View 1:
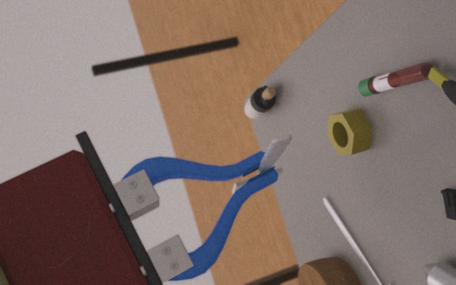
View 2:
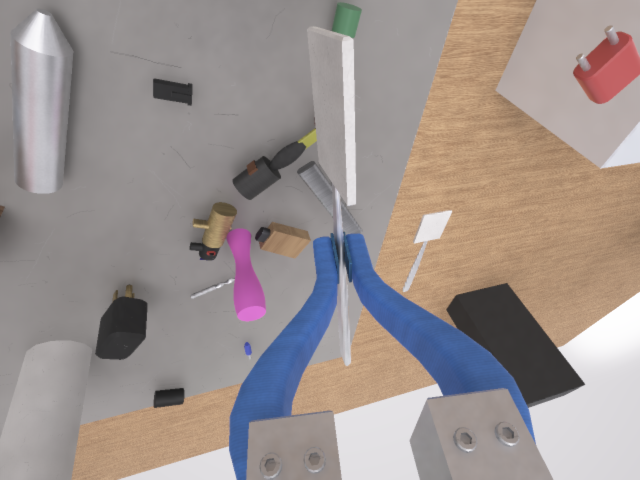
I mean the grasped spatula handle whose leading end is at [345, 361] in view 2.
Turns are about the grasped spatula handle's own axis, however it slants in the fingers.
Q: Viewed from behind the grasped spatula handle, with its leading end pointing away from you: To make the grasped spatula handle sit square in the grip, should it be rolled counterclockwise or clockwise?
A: clockwise

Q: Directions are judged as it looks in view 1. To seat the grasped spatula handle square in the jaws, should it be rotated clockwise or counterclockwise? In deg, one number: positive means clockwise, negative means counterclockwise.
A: -10

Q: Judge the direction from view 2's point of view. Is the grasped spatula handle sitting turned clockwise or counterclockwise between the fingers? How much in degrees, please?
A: counterclockwise, 10 degrees
